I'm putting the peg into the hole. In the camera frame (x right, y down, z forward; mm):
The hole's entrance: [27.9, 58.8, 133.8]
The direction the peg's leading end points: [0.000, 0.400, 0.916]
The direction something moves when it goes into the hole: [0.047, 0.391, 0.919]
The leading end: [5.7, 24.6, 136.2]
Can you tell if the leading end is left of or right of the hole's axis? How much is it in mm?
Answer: Left, 21.6 mm

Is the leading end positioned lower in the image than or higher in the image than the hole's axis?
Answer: Higher

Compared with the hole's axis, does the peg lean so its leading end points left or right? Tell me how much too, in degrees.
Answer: Left, 3°

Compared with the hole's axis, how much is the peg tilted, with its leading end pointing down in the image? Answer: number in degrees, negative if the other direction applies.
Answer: 1
